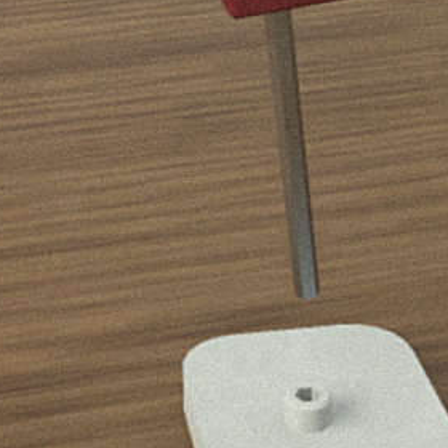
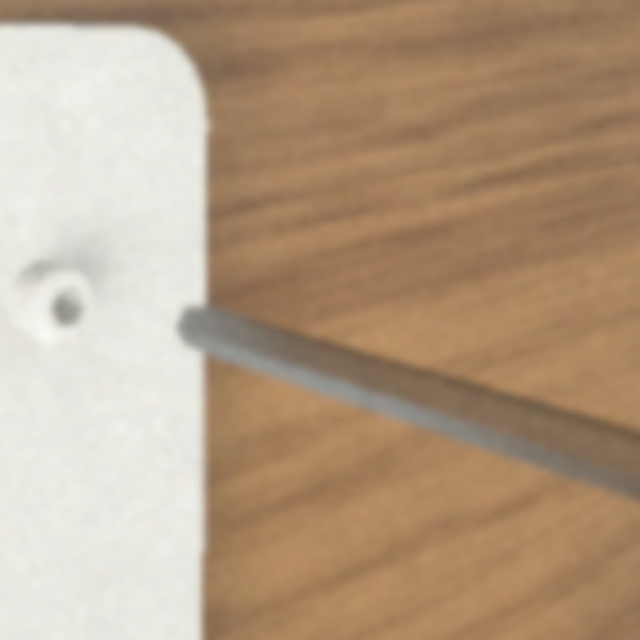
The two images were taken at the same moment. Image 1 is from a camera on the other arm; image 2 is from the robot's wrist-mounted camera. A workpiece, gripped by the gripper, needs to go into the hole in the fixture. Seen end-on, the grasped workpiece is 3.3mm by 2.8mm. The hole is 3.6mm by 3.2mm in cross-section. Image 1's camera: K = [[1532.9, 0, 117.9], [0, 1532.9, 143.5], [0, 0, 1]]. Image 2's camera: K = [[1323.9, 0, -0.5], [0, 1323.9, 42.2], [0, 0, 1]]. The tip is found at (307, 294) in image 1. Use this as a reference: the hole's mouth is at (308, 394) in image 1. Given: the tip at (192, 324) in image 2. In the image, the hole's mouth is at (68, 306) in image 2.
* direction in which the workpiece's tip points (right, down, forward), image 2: [-0.47, 0.00, 0.88]
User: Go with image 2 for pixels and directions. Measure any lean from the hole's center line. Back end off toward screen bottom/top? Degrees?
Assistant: Toward screen bottom, 2°
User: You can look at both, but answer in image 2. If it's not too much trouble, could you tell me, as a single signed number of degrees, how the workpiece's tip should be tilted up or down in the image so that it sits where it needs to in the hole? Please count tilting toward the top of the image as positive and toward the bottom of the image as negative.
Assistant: -2°
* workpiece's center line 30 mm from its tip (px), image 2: (546, 436)
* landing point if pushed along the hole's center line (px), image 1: (306, 389)
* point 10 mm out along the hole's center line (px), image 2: (150, 328)
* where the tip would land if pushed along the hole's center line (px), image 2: (69, 292)
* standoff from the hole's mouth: 1.44 cm
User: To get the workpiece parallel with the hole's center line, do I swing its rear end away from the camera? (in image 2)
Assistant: yes
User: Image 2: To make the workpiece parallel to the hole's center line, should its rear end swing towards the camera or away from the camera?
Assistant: away
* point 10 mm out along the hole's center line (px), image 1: (308, 328)
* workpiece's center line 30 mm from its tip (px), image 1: (284, 78)
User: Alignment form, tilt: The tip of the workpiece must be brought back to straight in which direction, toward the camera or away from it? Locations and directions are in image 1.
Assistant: The tip must be brought back 2° toward the camera.
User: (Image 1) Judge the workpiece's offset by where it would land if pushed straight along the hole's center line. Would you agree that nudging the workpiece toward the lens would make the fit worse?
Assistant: No
